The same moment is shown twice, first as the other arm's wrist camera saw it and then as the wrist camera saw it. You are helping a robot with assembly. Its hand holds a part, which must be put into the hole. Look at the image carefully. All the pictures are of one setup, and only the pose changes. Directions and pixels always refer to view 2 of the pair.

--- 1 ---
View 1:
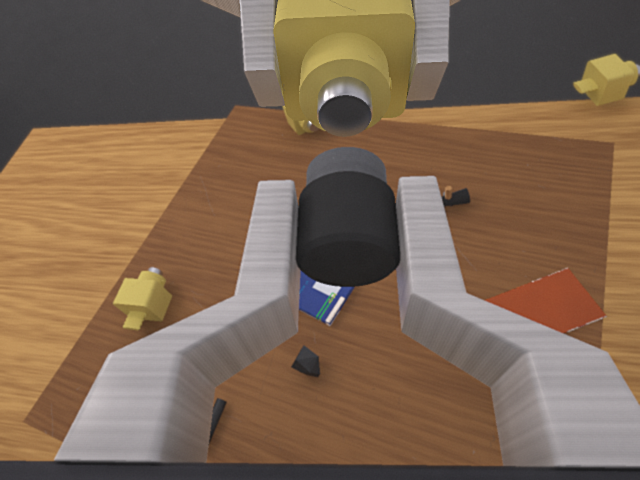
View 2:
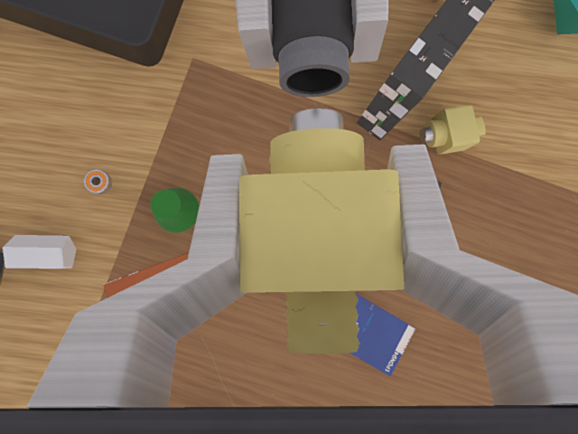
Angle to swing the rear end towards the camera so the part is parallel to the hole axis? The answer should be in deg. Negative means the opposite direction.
1

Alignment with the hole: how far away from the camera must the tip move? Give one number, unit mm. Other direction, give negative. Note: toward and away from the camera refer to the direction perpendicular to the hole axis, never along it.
6.4

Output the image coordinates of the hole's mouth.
(314,82)

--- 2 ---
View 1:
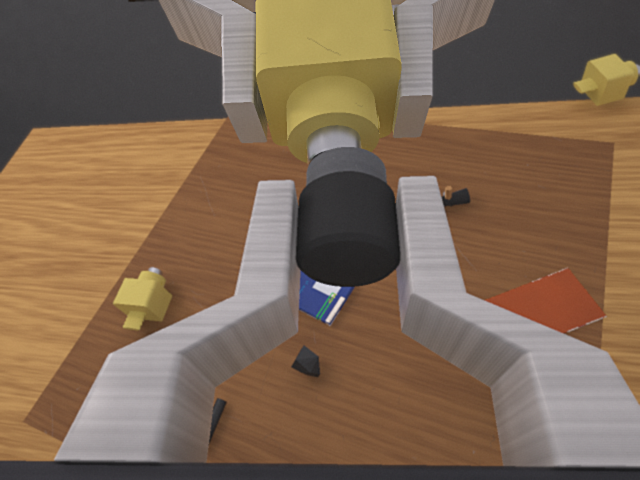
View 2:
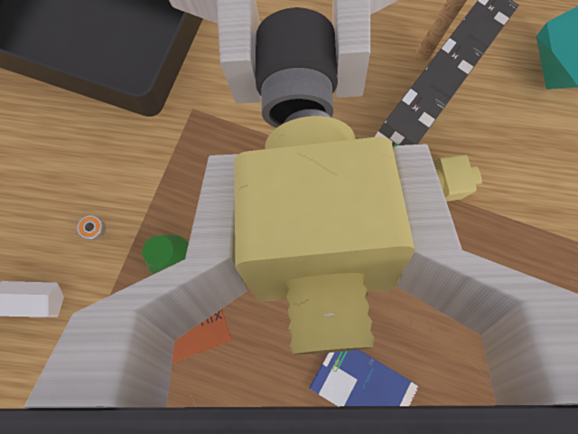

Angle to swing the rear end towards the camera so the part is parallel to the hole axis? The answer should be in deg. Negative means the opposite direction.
-11

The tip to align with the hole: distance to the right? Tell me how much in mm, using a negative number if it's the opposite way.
-2.5

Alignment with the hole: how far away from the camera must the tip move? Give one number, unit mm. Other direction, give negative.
0.1

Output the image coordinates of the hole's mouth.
(297,114)

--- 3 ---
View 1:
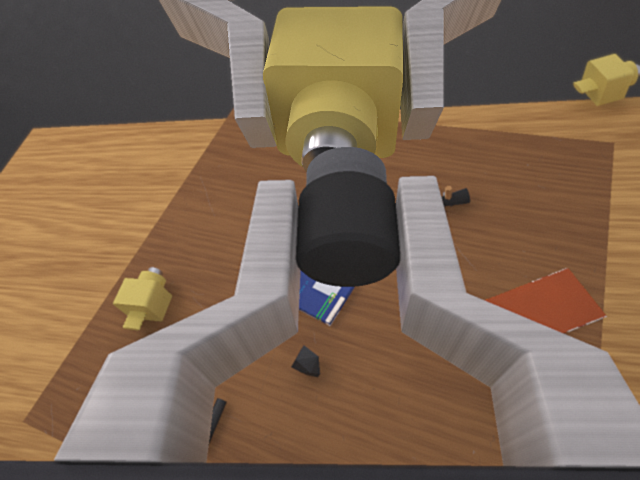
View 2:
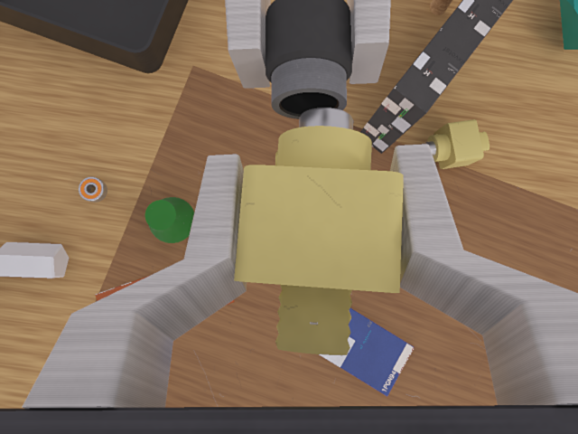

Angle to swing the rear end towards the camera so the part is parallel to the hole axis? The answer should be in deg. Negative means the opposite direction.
0

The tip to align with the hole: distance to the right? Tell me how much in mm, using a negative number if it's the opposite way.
-4.1

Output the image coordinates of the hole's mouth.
(309,105)

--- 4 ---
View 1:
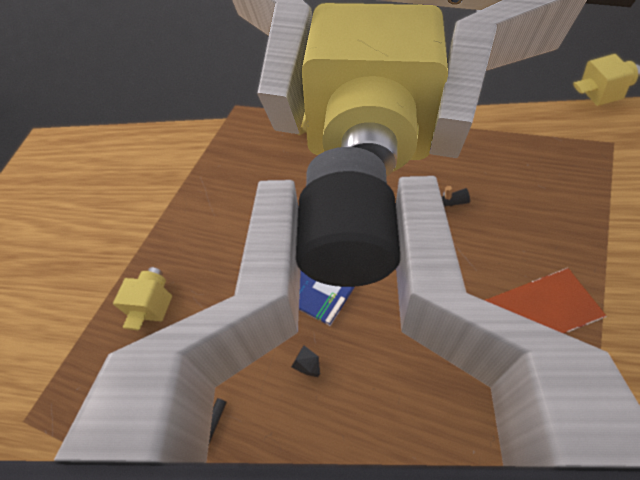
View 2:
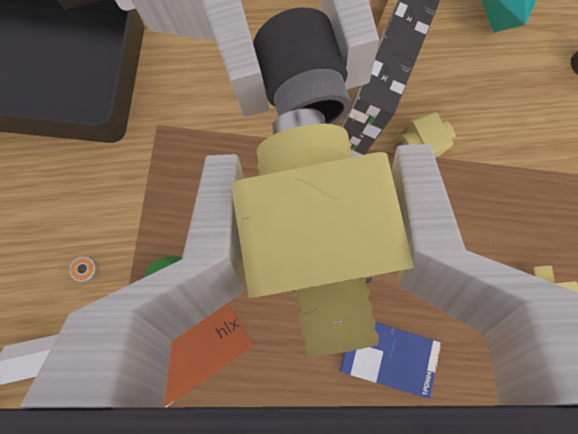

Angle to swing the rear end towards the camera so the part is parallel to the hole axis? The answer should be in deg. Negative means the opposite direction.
1

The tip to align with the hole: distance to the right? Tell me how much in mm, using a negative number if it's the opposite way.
4.7

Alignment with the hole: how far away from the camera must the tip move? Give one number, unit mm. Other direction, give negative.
3.1

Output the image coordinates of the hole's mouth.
(316,115)

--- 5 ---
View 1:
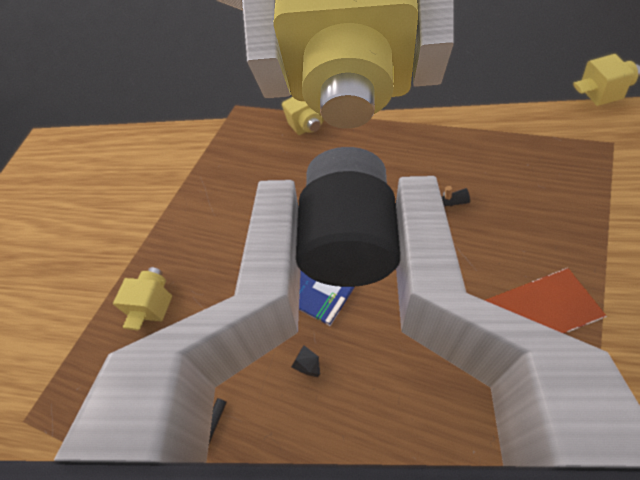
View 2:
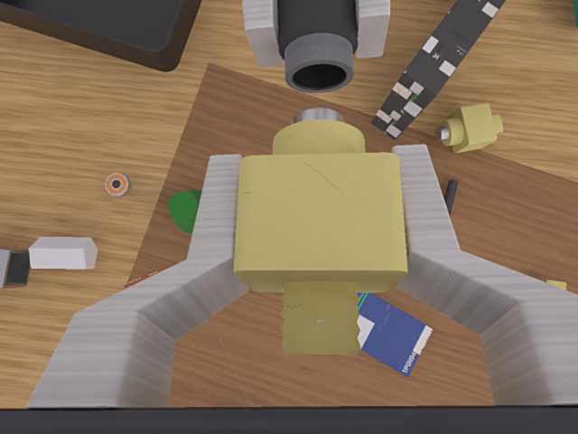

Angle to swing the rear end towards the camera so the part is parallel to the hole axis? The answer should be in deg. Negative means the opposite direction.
-10

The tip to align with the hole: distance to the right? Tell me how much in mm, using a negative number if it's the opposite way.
0.7

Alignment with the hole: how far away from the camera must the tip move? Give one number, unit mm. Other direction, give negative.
5.7

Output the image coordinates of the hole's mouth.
(319,78)
